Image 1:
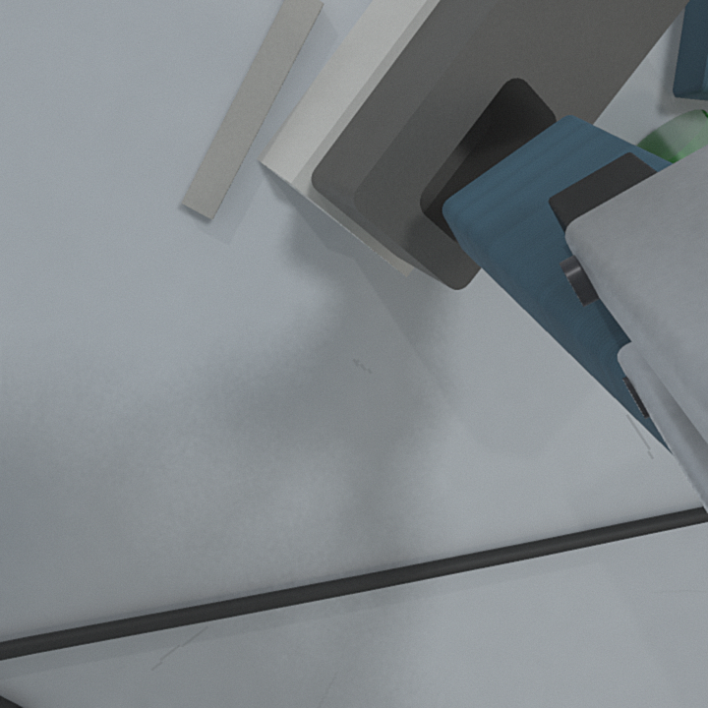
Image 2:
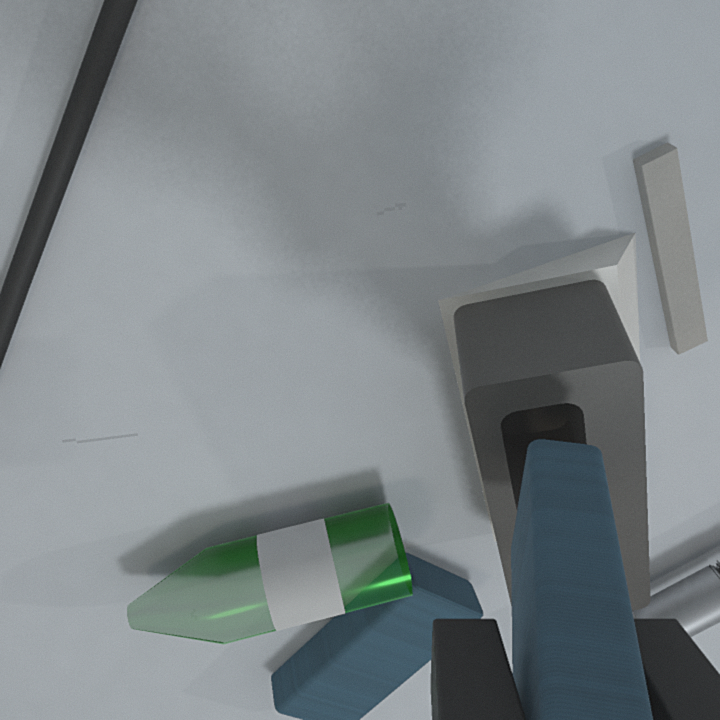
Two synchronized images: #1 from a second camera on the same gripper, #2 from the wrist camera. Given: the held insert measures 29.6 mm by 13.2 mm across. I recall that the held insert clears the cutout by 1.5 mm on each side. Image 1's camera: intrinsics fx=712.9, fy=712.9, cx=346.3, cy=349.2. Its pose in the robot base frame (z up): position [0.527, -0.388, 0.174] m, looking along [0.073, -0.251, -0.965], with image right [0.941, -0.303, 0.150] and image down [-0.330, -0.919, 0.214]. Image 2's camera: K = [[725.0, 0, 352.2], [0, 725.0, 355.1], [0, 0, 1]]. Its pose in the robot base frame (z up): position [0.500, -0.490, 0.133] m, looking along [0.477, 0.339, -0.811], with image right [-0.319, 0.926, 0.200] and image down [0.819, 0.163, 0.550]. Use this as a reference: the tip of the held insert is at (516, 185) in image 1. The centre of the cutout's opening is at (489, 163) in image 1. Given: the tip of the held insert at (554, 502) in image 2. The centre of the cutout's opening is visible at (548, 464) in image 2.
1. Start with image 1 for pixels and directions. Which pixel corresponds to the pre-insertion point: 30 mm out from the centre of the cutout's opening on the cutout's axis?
(582, 184)
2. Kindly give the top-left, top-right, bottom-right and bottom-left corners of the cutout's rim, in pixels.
(515, 69), (563, 123), (465, 251), (412, 204)
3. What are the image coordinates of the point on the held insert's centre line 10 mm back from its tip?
(544, 204)
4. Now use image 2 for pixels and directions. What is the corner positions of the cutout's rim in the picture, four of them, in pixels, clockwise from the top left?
(497, 414), (582, 399), (593, 509), (518, 519)
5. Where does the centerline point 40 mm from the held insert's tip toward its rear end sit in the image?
(570, 684)
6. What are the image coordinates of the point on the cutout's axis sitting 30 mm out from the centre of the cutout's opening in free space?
(578, 589)
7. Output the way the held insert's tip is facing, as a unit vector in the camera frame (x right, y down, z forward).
[0.18, -0.49, 0.86]
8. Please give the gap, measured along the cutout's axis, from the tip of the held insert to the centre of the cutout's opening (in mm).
12.3 mm
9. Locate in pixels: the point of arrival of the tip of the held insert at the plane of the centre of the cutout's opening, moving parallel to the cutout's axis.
(542, 456)
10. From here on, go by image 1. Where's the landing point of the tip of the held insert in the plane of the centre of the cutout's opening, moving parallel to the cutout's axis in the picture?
(483, 176)
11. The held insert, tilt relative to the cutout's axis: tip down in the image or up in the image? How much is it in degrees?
Up, 12°
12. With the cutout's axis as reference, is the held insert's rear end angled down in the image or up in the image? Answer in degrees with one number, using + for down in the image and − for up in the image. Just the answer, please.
12
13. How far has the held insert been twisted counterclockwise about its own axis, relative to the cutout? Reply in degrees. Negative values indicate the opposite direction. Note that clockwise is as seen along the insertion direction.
-15
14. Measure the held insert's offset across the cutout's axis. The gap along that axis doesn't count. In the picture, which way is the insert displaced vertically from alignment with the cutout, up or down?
Down
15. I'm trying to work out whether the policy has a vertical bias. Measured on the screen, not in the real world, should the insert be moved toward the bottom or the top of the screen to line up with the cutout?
Top
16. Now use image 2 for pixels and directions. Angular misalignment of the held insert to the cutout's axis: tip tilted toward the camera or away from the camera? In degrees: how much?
Away, 10°
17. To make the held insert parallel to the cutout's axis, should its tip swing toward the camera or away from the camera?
Toward
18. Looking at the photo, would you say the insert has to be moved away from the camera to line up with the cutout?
Yes
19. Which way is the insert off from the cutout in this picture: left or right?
left
